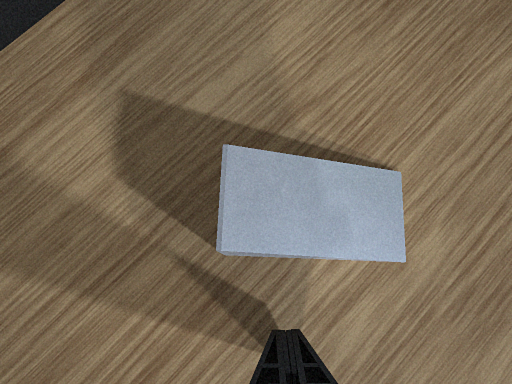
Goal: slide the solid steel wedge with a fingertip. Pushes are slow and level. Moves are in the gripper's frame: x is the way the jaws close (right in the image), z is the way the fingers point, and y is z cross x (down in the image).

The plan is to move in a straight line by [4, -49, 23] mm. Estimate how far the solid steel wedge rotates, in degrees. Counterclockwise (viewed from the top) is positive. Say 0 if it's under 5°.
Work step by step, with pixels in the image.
The push goes from [285, 345] to [290, 220].
In the image, it goes mostly up.
The center of mass is at [291, 208].
The push's line passes through the center of mass.
Pushing up, through the center of mass, slides it with almost no turn.
Answer: 0
